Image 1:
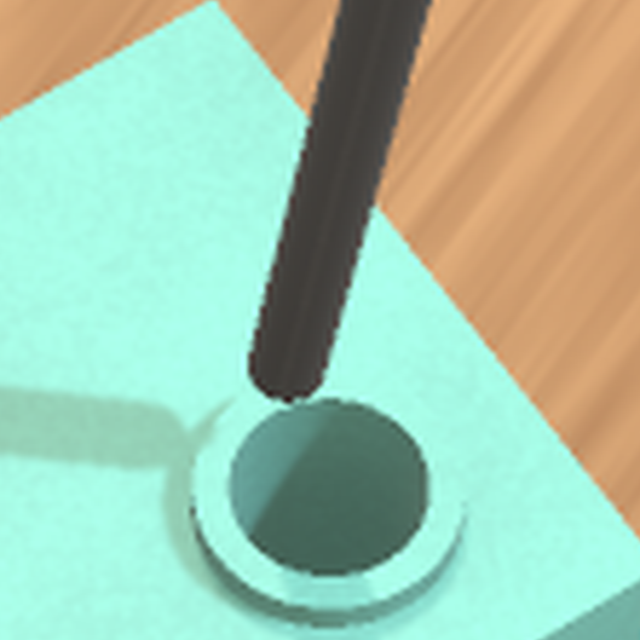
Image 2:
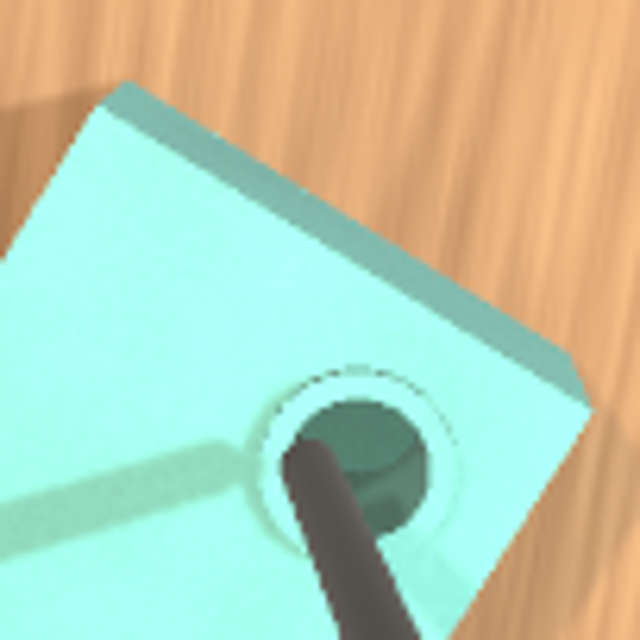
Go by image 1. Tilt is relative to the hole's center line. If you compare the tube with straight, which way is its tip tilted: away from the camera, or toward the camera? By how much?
Away from the camera, 2 degrees

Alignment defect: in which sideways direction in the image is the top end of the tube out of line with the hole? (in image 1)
Right

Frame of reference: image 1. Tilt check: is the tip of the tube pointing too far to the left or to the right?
left

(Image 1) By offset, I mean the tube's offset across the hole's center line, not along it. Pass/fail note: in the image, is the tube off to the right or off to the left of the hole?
Off to the left

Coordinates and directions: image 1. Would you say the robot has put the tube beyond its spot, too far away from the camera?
Yes

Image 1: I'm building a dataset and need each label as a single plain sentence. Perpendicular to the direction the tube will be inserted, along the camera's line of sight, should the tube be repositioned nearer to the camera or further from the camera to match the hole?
It should be repositioned nearer to the camera.
